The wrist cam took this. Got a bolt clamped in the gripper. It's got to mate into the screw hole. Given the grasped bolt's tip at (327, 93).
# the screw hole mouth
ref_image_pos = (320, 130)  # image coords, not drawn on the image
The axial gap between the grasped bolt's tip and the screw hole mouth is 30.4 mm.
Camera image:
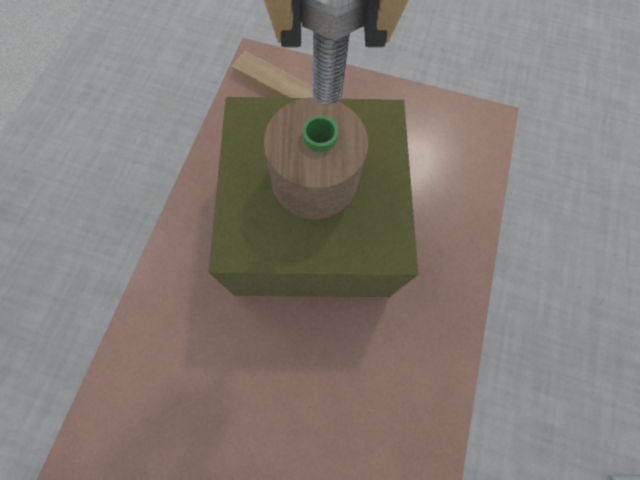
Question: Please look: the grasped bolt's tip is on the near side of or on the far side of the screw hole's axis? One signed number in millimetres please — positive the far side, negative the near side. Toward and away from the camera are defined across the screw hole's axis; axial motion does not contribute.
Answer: -3
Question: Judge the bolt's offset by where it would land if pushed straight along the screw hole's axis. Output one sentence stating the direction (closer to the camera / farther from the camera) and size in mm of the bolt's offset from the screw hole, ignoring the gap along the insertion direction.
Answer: The bolt is 3 mm closer to the camera.
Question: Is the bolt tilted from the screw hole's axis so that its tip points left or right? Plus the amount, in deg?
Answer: 0°
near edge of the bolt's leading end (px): (326, 105)
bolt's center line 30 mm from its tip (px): (331, 29)
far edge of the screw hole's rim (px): (321, 118)
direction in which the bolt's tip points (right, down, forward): [-0.01, 0.32, 0.95]
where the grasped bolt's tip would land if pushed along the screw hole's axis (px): (324, 136)
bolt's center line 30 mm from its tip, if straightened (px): (332, 29)
